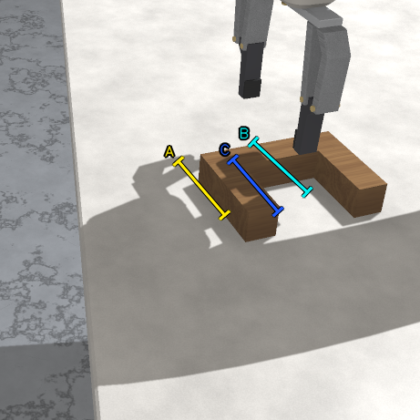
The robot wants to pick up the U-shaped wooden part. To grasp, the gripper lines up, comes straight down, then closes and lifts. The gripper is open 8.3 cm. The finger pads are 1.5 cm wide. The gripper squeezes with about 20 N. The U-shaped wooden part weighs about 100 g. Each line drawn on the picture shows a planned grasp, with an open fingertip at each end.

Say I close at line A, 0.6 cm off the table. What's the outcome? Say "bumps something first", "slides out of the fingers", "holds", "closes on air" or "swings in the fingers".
bumps something first
